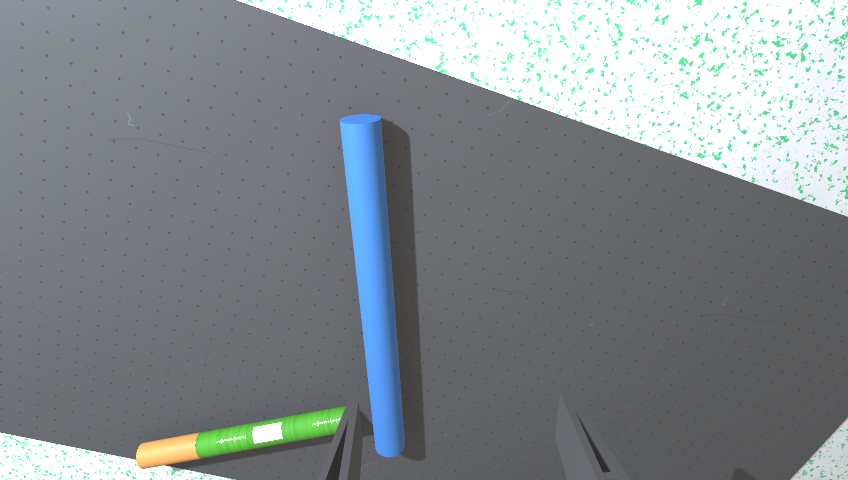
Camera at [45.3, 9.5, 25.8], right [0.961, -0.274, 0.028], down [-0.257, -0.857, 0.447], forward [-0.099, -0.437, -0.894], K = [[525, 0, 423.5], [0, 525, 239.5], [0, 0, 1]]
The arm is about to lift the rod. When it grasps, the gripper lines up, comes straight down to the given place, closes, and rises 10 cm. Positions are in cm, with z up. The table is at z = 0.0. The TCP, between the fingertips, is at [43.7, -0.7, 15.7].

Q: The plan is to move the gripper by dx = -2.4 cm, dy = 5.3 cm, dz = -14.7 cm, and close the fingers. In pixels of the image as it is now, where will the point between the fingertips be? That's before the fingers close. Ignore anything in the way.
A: [354, 114]

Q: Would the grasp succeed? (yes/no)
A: yes
